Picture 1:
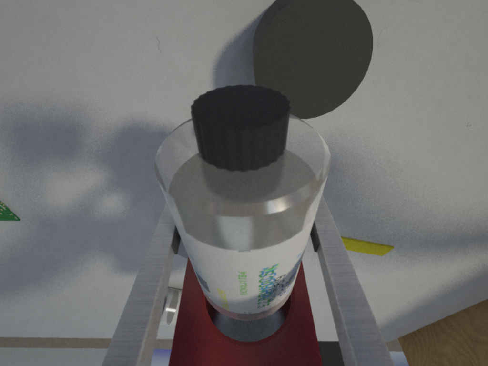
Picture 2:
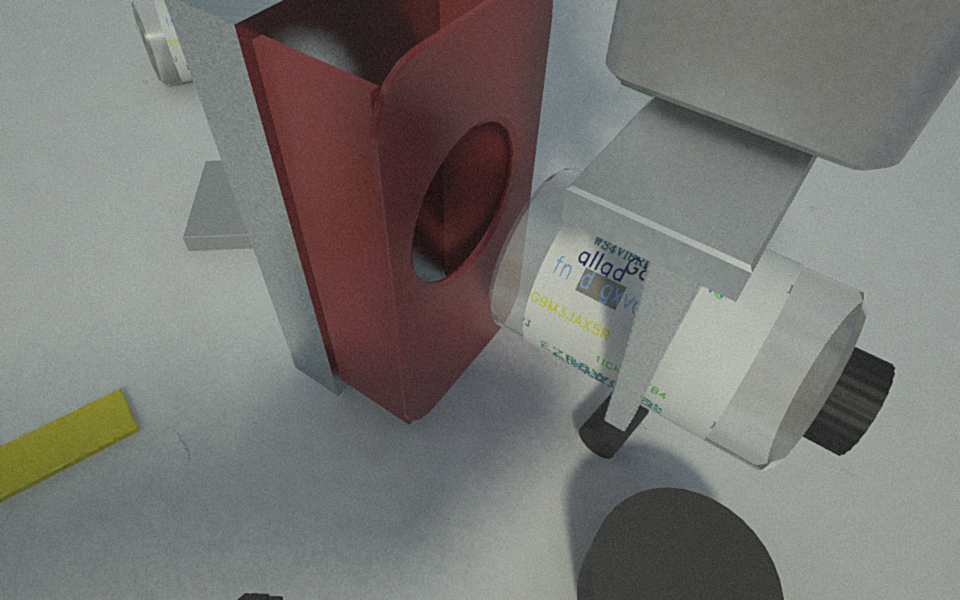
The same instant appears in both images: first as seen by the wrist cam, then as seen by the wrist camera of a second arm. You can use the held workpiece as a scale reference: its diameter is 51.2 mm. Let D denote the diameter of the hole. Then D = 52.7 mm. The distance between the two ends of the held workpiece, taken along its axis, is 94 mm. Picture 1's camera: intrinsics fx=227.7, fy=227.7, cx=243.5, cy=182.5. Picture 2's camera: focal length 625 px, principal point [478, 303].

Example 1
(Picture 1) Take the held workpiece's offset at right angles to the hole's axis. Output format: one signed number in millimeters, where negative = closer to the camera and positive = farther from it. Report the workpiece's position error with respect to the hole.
2
